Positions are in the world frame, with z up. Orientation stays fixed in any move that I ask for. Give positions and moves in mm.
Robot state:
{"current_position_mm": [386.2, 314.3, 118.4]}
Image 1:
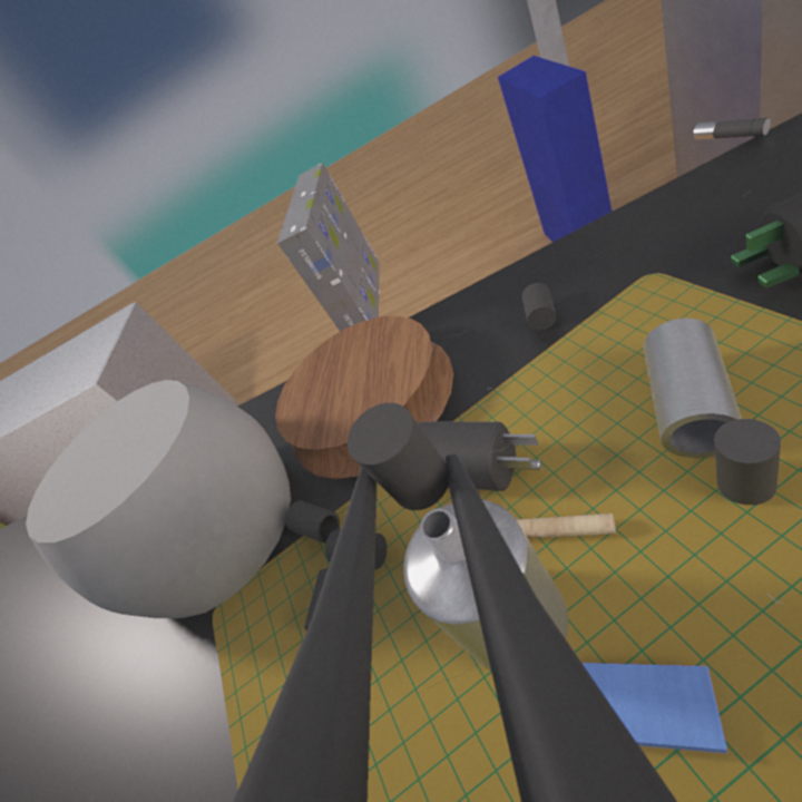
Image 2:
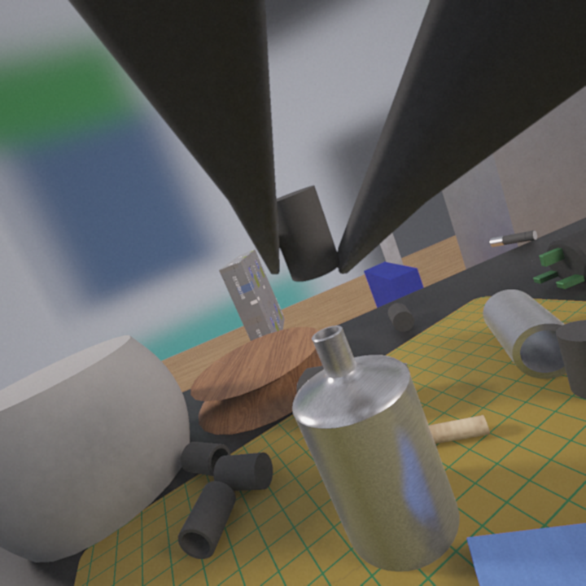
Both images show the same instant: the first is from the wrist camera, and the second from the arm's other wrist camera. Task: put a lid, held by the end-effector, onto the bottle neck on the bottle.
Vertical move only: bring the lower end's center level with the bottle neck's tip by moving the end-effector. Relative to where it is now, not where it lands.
[0.0, 0.0, -21.0]
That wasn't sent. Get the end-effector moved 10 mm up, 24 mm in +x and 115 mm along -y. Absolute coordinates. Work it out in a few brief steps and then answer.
Now at [386.2, 314.3, 118.4]
Move by [24.0, -115.0, 10.0]
x: 386.2 + 24.0 = 410.2
y: 314.3 - 115.0 = 199.3
z: 118.4 + 10.0 = 128.4
So: [410.2, 199.3, 128.4]
